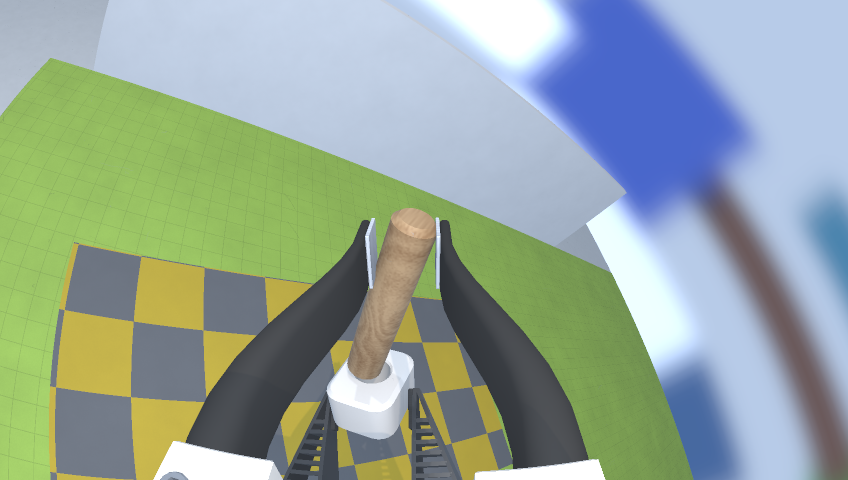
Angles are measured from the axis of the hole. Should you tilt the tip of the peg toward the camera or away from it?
toward
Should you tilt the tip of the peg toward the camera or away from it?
toward
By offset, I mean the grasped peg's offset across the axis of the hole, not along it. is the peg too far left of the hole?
yes
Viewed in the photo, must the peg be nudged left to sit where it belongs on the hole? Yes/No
No
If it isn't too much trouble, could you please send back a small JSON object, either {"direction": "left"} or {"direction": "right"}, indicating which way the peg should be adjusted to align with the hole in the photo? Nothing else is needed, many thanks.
{"direction": "right"}
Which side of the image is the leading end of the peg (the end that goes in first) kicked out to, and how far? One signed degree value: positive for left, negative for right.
16°
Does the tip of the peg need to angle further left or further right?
Further right
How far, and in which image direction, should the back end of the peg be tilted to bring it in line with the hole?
16° to the left
